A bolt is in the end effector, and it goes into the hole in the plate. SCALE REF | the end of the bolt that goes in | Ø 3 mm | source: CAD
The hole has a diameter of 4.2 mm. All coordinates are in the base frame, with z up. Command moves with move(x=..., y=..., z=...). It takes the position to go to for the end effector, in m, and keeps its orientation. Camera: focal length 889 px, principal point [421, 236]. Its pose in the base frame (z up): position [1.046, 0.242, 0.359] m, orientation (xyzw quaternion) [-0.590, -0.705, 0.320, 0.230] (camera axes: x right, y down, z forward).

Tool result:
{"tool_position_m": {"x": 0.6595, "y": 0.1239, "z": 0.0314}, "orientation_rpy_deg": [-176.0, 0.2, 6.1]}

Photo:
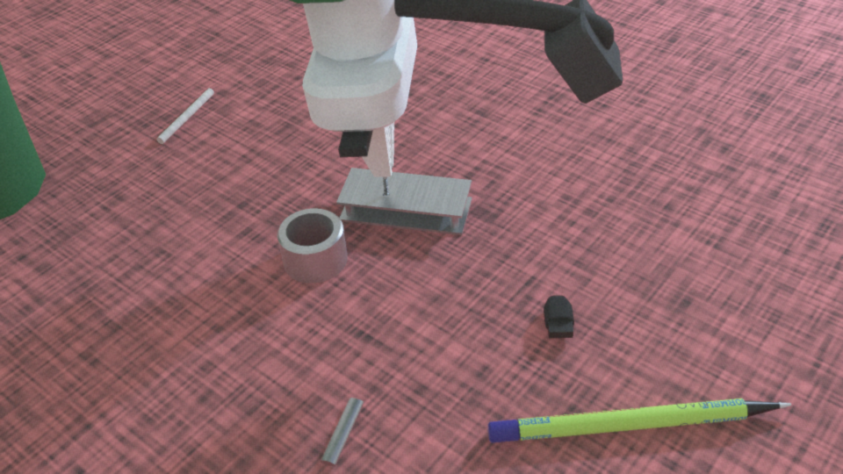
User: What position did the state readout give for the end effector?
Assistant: {"x": 0.6595, "y": 0.1239, "z": 0.0314}

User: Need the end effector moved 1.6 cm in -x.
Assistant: move(x=0.6435, y=0.1239, z=0.0314)
